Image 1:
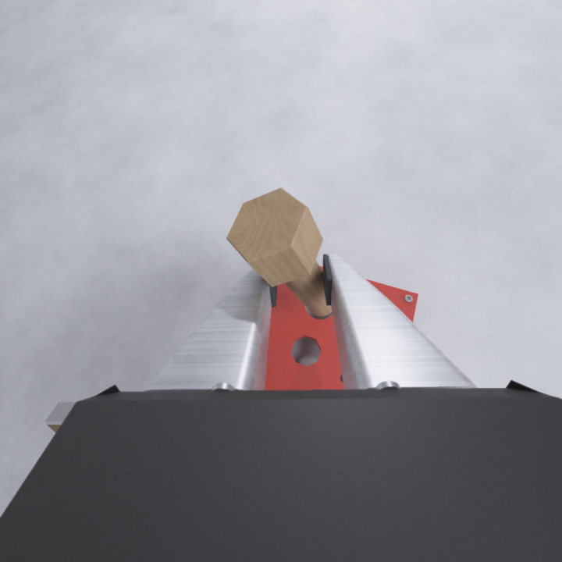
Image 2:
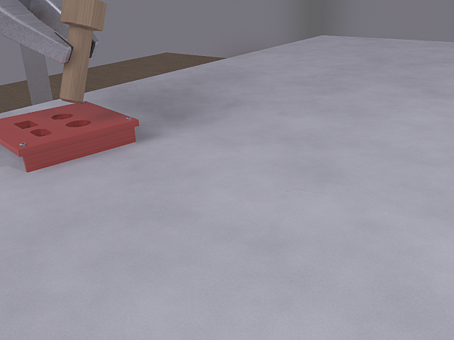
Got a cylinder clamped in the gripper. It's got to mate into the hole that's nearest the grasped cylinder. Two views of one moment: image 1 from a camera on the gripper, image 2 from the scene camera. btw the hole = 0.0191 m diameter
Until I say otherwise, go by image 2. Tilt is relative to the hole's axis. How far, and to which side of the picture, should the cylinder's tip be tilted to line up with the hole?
17° to the right
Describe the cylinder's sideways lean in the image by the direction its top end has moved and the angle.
Right, 17°
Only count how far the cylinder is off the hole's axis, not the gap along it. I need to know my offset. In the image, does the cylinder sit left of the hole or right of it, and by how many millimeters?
Left of it, 3 mm
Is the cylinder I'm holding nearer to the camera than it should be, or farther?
It's farther than it should be.
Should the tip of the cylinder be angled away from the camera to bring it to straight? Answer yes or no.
yes
